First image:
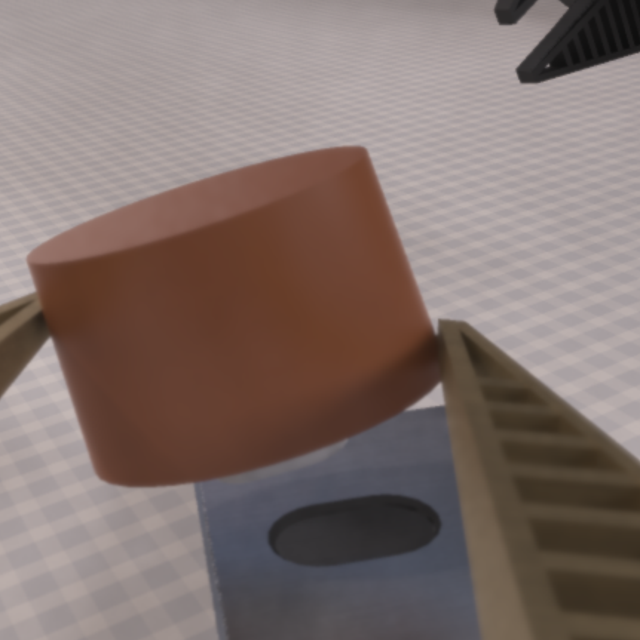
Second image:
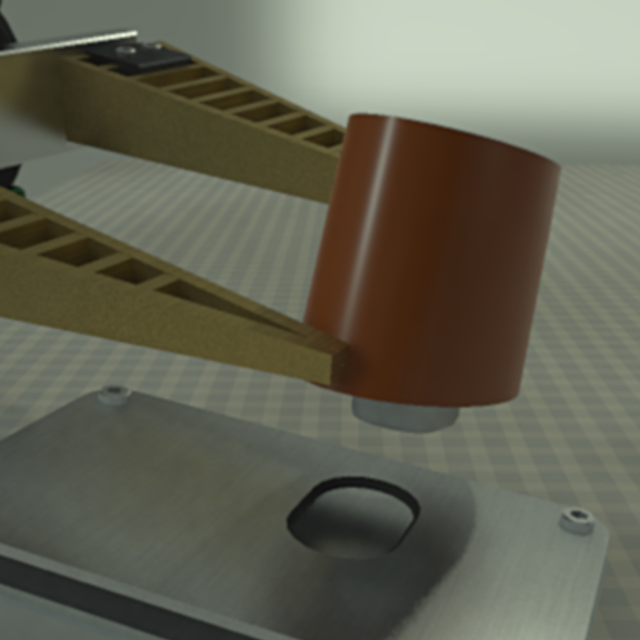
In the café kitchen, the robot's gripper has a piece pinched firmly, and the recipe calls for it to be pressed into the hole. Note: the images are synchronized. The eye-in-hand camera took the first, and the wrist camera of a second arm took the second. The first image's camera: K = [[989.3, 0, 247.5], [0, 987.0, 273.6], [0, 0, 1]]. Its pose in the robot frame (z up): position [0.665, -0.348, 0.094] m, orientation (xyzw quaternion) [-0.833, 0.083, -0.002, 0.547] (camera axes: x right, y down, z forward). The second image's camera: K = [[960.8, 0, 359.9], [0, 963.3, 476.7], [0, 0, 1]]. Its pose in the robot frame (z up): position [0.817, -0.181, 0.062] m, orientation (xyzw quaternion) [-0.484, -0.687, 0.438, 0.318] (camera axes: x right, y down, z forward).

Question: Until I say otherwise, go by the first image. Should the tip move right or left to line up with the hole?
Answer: right
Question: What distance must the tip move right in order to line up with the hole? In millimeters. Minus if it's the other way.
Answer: 10.2
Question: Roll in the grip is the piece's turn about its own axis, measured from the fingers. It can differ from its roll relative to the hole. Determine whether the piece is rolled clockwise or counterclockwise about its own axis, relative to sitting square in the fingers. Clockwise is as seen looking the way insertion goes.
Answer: counterclockwise
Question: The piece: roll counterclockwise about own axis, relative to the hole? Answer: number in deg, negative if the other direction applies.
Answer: -7.0
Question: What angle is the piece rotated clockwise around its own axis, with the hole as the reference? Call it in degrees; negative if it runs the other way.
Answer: 7.0
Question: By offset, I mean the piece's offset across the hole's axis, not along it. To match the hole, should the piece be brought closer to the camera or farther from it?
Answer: Closer
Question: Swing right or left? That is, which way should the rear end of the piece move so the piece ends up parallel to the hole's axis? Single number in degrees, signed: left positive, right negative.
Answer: -11.6
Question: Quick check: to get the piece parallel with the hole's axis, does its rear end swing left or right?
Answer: right
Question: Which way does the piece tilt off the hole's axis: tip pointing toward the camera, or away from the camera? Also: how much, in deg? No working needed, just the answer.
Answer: 2.0° away
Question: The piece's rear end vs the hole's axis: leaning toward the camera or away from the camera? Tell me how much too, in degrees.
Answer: 2.0° toward
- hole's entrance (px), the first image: (353, 528)
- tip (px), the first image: (280, 451)
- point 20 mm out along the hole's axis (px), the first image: (344, 411)
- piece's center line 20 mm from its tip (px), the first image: (240, 336)
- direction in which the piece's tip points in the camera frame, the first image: [0.30, 0.90, 0.30]
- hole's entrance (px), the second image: (355, 514)
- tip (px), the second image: (404, 418)
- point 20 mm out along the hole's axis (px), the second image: (372, 395)
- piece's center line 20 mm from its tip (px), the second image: (430, 291)
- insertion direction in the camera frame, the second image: [-0.13, 0.89, 0.45]
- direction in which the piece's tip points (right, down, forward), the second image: [-0.19, 0.95, 0.26]
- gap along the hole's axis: 13.6 mm
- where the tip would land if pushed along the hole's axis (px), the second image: (392, 493)
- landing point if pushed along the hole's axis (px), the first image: (288, 528)
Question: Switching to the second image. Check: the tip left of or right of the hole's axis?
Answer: right
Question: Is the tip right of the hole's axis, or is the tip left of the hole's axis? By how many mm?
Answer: 5.4 mm right
